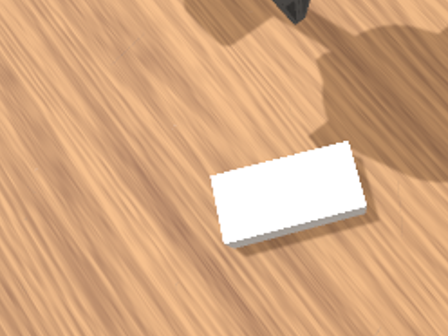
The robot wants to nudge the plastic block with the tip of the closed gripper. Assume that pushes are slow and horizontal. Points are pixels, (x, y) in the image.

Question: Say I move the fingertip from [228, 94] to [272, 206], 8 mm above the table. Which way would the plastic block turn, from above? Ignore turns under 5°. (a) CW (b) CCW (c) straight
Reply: b
